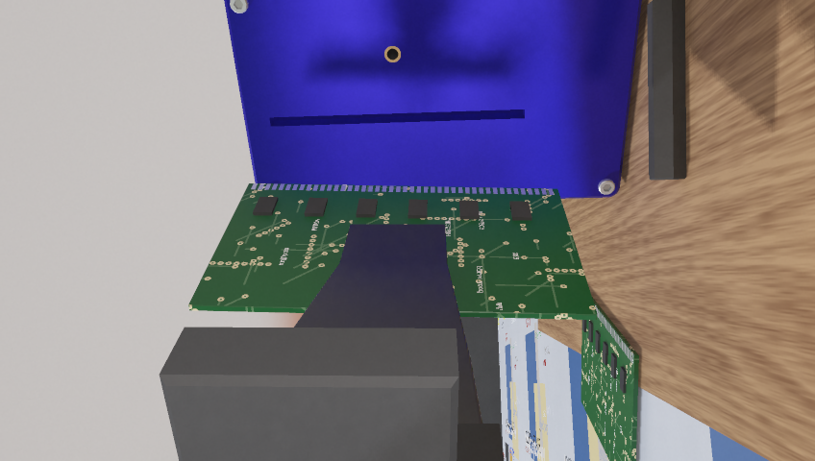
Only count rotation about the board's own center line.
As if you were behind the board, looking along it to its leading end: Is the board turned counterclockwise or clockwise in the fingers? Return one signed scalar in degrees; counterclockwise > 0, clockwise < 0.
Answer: -1

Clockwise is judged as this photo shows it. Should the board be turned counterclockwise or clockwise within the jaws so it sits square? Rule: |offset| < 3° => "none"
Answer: none
